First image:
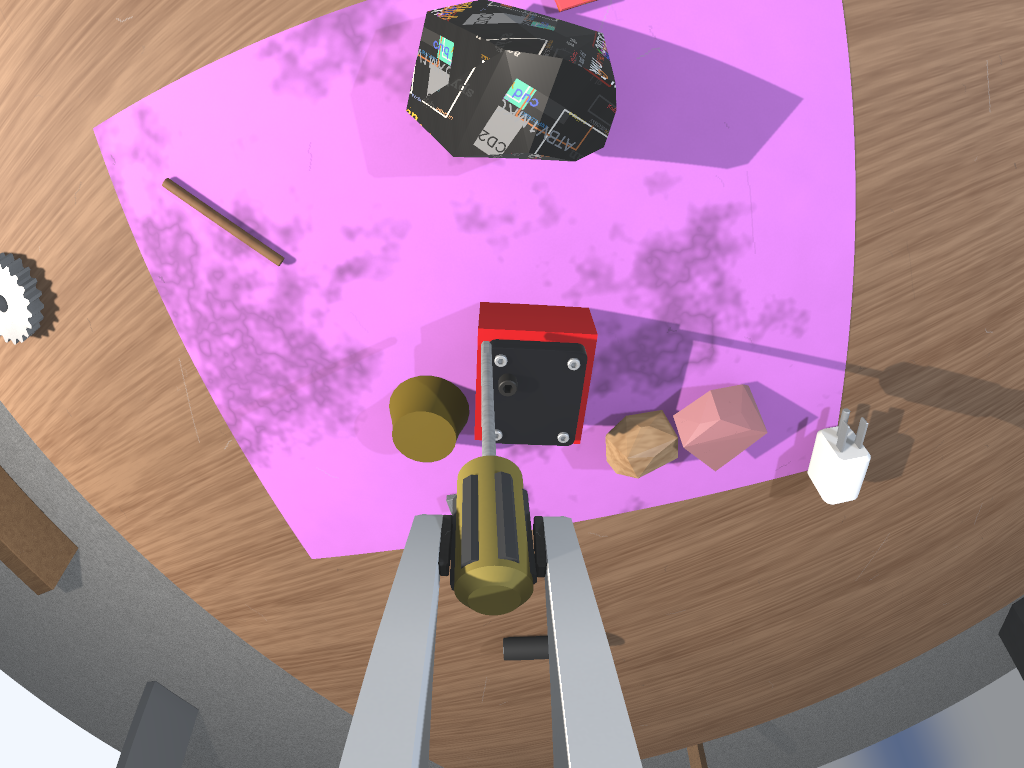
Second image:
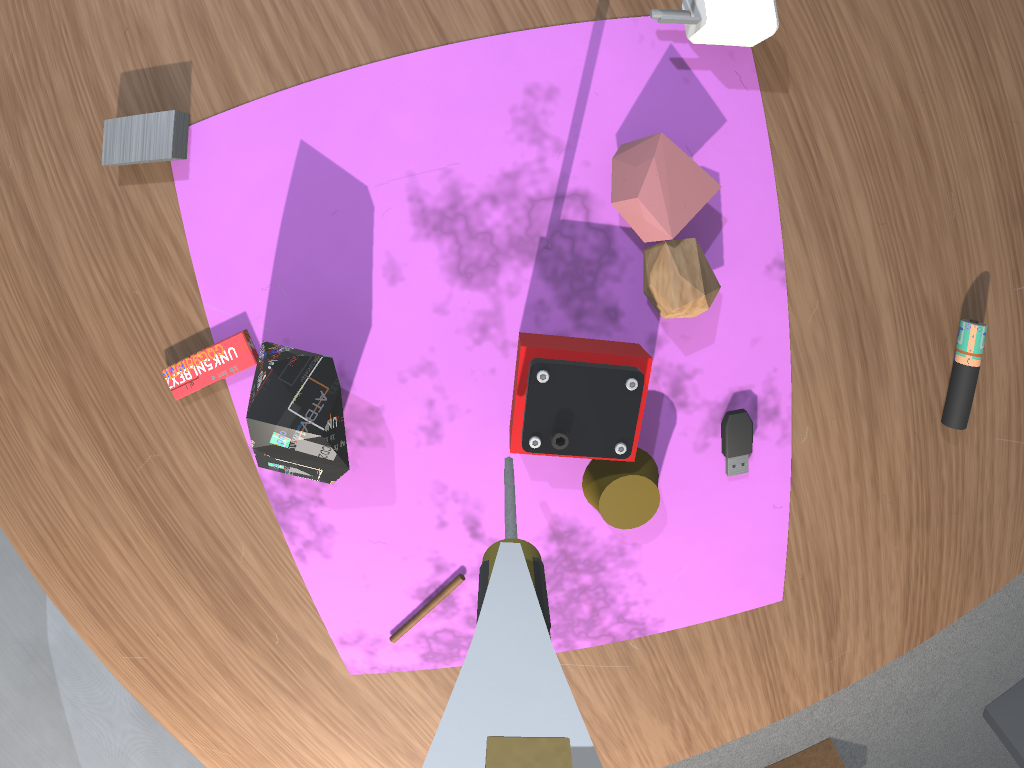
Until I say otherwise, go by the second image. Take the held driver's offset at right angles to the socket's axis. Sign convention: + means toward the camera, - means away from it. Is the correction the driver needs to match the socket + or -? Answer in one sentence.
The correction is +.
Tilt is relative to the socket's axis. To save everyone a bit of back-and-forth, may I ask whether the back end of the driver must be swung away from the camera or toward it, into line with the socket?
Away
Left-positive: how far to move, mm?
-22.6 mm
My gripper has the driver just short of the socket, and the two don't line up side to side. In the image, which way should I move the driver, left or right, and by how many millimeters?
Right, 22.6 mm
